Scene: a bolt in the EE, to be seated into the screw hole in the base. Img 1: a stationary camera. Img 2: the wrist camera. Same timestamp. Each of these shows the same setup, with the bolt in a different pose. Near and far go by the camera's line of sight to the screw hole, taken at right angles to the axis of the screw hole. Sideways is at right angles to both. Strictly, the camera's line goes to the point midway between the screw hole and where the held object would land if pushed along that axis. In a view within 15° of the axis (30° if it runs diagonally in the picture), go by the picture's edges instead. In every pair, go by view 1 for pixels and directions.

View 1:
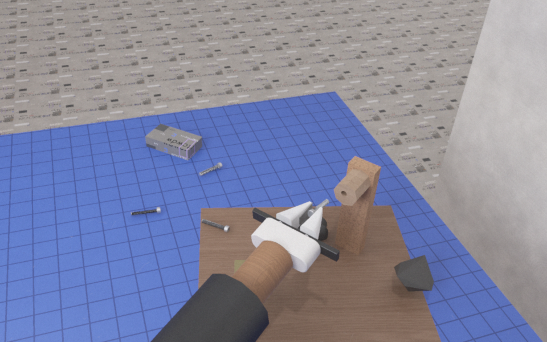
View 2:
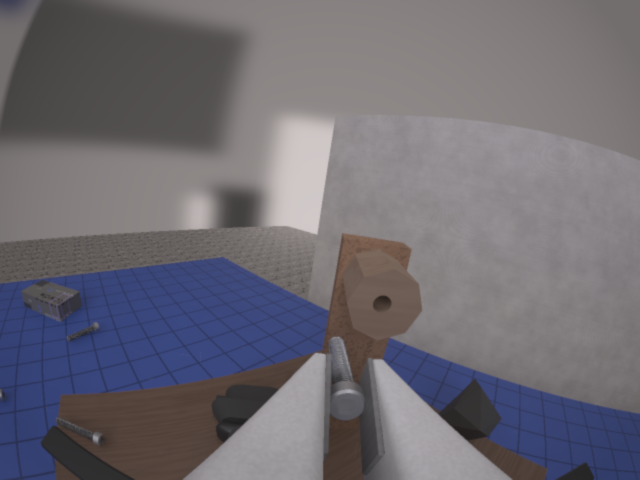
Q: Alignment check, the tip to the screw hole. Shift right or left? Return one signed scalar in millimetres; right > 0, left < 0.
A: 7.8
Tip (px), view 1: [327, 201]
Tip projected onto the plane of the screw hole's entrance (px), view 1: [330, 197]

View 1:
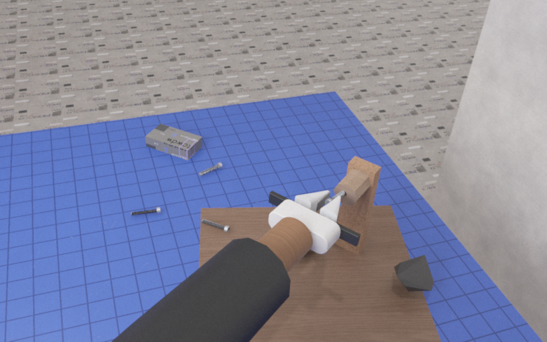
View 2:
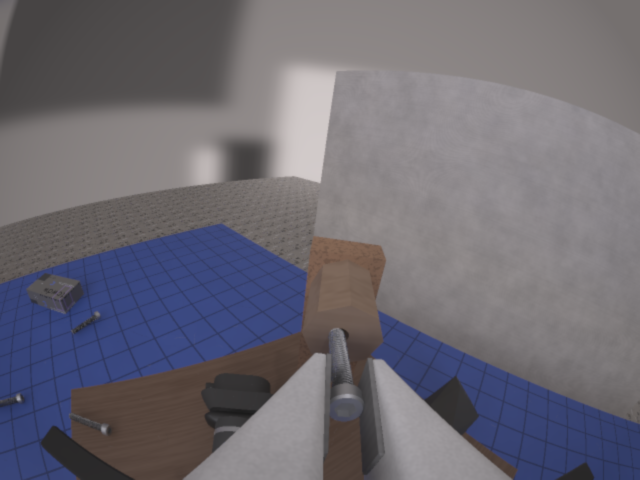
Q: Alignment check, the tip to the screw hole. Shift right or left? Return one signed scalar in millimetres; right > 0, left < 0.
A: 1.4
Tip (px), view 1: [342, 192]
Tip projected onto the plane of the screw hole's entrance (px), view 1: [343, 192]
